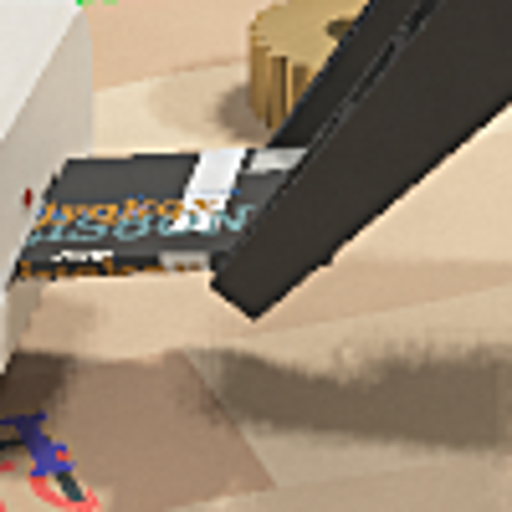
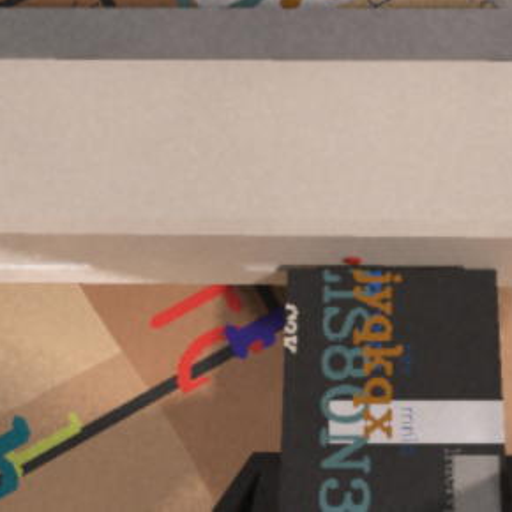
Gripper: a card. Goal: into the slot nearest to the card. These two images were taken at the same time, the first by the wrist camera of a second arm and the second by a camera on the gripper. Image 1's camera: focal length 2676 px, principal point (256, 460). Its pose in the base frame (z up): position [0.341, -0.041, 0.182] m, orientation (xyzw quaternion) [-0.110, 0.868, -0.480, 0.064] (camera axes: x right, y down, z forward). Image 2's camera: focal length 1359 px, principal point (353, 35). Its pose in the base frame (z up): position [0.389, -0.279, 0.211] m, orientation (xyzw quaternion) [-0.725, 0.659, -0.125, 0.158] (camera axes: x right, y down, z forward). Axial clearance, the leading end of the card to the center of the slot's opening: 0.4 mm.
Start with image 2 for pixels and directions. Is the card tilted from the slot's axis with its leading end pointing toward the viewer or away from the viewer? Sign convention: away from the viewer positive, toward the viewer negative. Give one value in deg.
7
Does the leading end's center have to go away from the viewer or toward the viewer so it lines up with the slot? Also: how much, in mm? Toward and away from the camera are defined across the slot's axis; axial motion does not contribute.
away, 0.3 mm
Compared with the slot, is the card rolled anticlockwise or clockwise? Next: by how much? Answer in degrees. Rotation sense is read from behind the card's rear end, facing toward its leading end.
0°
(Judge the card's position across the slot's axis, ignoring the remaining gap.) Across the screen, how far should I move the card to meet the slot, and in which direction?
4.4 mm to the left
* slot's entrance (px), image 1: (28, 238)
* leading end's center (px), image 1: (42, 217)
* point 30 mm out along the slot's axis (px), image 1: (318, 259)
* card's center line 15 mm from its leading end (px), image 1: (183, 210)
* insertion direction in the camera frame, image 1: [-0.99, -0.08, 0.15]
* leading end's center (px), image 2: (391, 271)
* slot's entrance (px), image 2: (353, 268)
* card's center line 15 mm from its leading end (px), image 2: (392, 401)
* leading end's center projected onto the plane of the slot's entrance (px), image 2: (391, 268)
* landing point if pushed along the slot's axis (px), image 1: (38, 217)
